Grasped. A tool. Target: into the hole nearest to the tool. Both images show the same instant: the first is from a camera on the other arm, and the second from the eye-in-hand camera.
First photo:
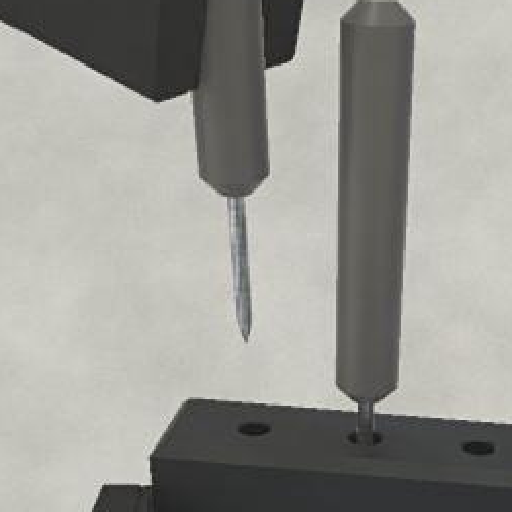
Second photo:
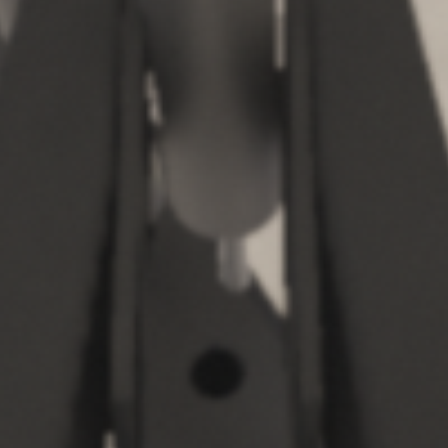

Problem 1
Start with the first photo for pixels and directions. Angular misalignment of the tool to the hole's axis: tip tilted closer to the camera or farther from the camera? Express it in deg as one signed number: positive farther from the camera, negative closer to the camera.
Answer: +2

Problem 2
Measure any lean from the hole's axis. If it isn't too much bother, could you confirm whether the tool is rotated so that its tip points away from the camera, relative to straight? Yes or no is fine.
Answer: Yes

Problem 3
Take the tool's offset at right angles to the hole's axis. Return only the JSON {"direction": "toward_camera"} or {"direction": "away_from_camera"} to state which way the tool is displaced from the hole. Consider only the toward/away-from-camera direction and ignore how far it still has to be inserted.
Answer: {"direction": "toward_camera"}

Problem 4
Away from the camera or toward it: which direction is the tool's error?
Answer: Toward the camera.

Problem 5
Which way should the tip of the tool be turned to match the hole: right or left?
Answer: Left

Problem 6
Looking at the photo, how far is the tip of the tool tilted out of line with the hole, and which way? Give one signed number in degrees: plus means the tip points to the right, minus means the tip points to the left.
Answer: 2°
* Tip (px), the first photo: (246, 343)
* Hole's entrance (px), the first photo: (254, 428)
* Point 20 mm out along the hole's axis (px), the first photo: (249, 264)
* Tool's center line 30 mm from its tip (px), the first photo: (226, 54)
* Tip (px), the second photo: (237, 292)
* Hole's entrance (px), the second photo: (216, 371)
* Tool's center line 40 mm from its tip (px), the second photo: (212, 29)
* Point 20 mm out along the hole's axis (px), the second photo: (189, 272)
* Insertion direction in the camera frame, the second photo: [0.08, 0.47, 0.88]
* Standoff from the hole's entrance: 12 mm
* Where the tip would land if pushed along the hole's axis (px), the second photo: (250, 350)
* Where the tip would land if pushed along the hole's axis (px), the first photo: (249, 439)

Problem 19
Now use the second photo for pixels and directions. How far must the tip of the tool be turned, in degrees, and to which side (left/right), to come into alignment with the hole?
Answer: 3 degrees, right

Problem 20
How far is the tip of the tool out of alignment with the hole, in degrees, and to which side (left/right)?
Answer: 3 degrees, left
